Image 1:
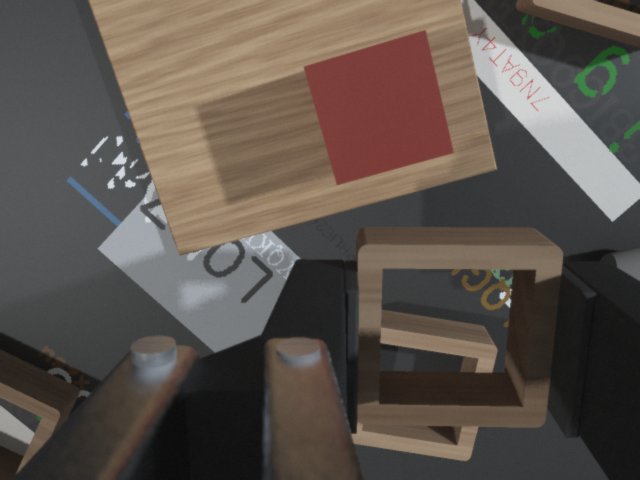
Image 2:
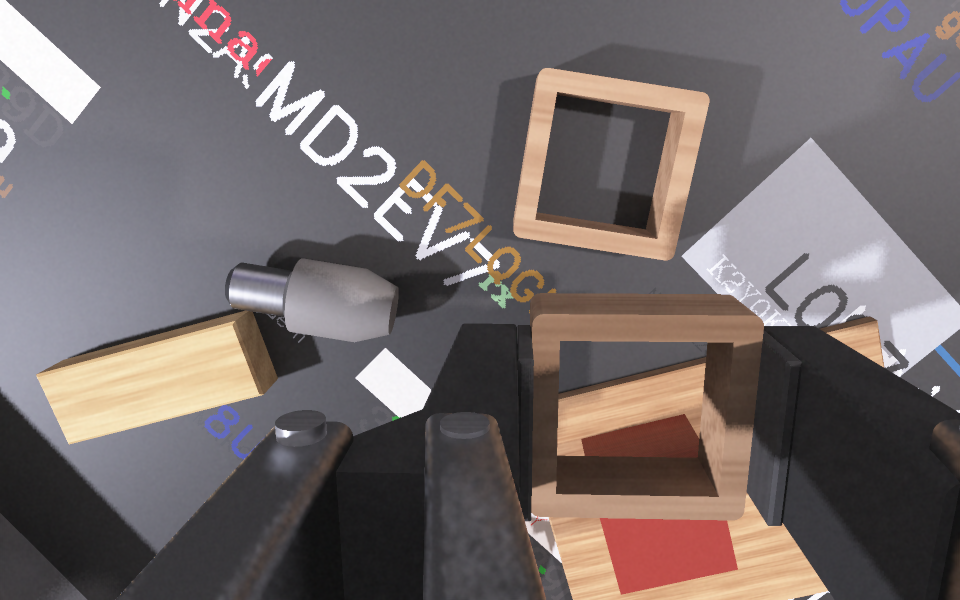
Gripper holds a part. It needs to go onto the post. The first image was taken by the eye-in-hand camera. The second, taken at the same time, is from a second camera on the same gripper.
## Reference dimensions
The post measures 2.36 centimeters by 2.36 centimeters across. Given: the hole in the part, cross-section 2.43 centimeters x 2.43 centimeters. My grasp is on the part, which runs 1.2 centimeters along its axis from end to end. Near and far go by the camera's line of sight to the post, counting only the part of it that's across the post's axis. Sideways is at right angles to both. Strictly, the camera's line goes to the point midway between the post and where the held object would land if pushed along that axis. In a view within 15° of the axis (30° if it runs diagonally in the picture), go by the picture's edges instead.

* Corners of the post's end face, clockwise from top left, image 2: (592, 493), (714, 465), (738, 569), (620, 594)
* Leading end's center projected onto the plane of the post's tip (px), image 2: (615, 359)
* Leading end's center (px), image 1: (442, 311)
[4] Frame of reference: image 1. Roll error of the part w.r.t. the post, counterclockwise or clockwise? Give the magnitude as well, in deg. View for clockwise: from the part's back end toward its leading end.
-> Clockwise, 15.8°
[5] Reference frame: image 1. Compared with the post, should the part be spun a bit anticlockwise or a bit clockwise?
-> anticlockwise
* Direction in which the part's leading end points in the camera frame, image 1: [0.04, -0.26, 0.97]
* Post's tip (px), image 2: (666, 531)
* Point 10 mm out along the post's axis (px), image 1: (383, 113)
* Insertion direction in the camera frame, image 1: [0.04, -0.26, 0.97]
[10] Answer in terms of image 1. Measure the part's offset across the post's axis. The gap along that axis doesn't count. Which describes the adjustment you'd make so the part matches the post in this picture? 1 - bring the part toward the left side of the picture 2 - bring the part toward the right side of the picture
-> 1
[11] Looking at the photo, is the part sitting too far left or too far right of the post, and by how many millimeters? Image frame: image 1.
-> Too far right, 11.6 mm
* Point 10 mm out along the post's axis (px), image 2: (678, 564)
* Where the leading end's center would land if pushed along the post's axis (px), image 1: (431, 286)
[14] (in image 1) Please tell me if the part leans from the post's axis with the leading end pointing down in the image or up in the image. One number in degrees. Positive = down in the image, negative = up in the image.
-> 0.0
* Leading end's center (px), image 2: (627, 388)
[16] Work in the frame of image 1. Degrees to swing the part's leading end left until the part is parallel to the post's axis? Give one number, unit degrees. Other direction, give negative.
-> 0.0
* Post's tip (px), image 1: (379, 110)
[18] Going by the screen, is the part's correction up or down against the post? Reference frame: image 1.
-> The correction is up on the screen.
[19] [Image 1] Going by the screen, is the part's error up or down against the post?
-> The error is down on the screen.
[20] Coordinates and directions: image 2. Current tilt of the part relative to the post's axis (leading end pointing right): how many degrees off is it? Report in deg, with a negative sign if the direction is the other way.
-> 0.0
